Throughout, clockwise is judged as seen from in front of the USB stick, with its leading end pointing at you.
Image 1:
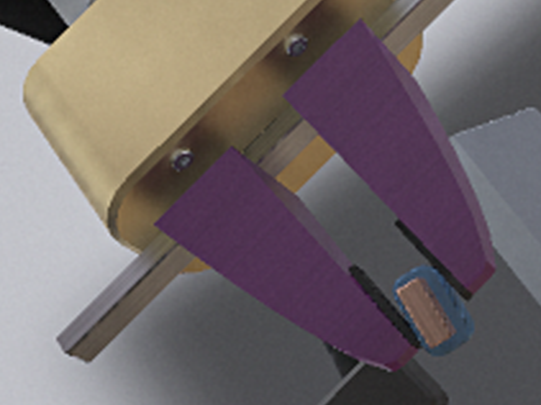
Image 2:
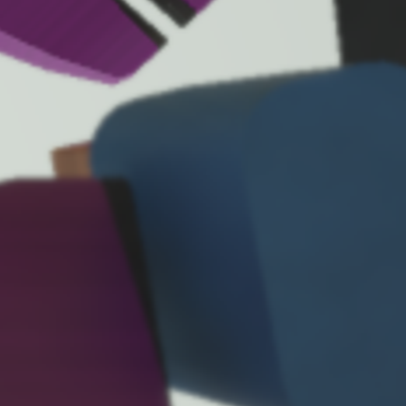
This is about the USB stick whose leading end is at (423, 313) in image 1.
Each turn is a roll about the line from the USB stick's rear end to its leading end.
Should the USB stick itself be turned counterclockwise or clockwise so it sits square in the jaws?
counterclockwise
